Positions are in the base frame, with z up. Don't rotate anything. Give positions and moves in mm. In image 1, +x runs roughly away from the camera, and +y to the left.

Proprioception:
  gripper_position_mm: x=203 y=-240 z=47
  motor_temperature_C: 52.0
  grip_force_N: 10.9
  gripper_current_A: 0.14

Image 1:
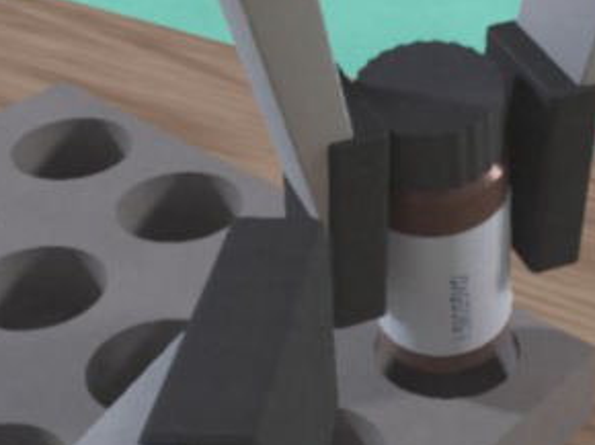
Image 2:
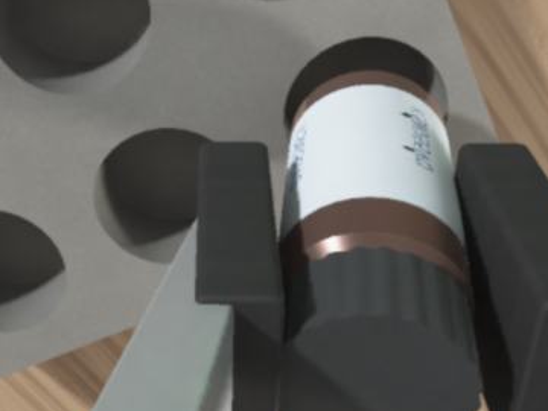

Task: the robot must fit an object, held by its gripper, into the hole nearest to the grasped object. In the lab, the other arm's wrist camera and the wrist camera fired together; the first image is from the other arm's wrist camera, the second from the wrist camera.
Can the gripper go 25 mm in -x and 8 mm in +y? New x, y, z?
x=178 y=-232 z=47
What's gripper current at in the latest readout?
0.14 A
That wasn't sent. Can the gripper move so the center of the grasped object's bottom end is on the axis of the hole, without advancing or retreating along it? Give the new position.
x=204 y=-240 z=47
